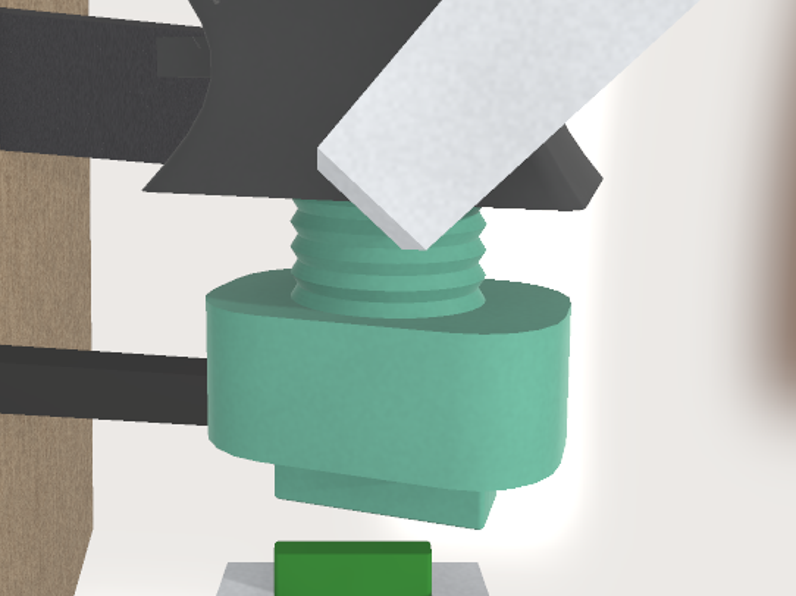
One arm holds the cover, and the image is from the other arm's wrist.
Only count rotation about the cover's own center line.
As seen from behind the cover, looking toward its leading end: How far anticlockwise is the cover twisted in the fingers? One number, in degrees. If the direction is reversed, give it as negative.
-18
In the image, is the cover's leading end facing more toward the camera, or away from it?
away
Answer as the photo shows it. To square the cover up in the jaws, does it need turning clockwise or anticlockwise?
anticlockwise
